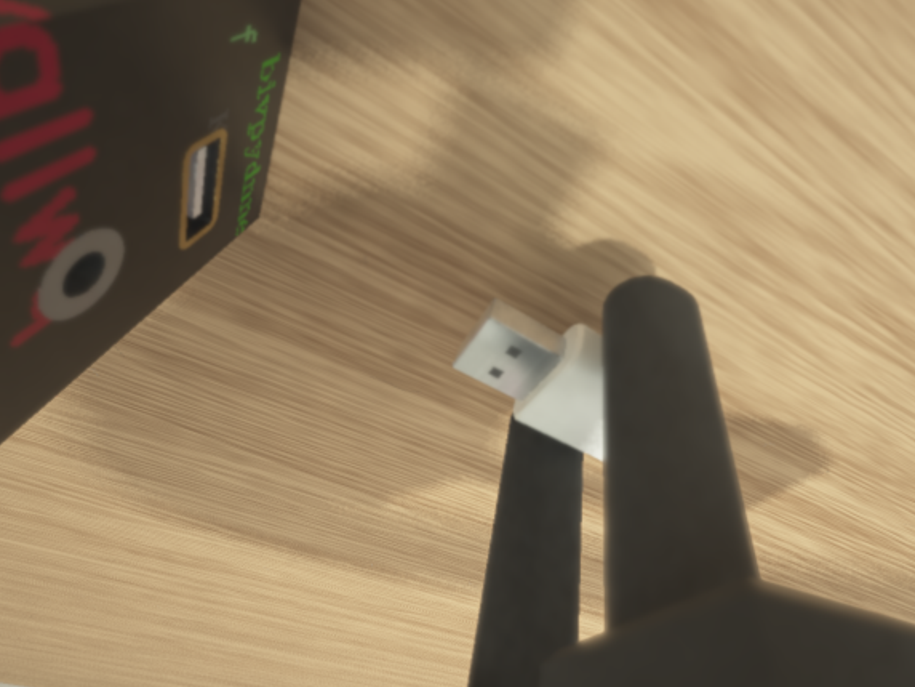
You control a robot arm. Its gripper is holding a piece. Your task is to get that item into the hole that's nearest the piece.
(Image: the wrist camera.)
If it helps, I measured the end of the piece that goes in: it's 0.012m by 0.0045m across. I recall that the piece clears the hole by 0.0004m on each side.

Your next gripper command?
It's lined up and straight, so guide it straight in.

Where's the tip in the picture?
(472, 333)

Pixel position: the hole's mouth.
(202, 191)

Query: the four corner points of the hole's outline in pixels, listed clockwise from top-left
(190, 153), (221, 135), (211, 222), (184, 243)

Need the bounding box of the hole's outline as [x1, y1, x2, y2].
[184, 135, 221, 243]

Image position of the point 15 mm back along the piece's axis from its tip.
(560, 380)

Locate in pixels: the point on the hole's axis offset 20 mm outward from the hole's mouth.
(373, 282)

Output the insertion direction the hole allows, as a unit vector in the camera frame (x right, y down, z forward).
[-0.82, -0.44, -0.37]

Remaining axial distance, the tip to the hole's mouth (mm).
34.2 mm

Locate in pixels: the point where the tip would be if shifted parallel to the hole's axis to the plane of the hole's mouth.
(204, 190)
